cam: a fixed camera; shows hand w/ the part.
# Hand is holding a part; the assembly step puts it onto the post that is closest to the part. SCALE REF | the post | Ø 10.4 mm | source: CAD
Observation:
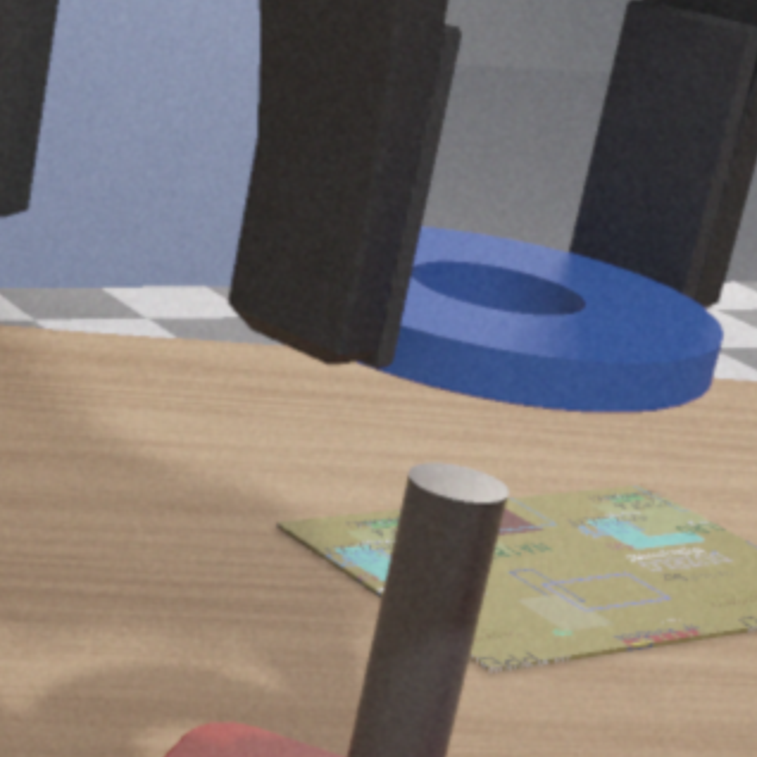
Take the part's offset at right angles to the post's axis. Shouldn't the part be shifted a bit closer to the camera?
No
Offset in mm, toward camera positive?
1.7 mm
